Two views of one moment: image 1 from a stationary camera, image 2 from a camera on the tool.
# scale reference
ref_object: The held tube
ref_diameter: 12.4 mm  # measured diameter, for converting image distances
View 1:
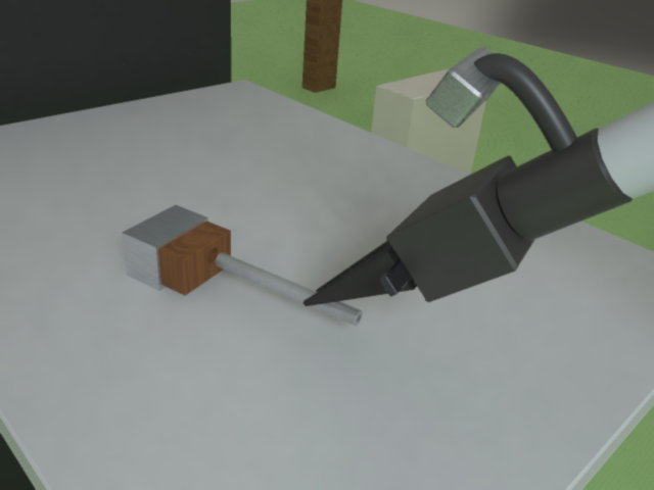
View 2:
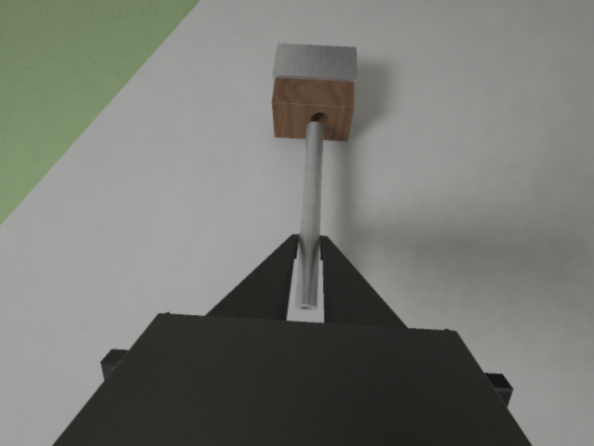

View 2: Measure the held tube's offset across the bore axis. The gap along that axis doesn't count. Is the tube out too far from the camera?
No

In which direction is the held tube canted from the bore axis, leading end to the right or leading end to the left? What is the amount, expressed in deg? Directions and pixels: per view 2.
0°

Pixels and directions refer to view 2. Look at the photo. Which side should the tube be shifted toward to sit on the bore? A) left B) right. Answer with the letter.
B

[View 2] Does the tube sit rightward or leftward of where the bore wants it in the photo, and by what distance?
Leftward, 3.5 mm
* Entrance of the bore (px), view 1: (213, 255)
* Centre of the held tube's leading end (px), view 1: (220, 259)
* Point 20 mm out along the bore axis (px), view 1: (232, 263)
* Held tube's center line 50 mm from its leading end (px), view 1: (269, 280)
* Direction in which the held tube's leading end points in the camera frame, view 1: [-0.85, -0.32, 0.41]
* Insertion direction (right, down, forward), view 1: [-0.85, -0.32, 0.42]
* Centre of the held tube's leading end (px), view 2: (315, 128)
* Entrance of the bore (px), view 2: (320, 120)
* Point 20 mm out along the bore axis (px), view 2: (319, 140)
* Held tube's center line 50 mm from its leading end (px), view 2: (312, 184)
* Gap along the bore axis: 9.9 mm
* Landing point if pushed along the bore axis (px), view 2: (315, 118)
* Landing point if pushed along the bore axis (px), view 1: (210, 255)
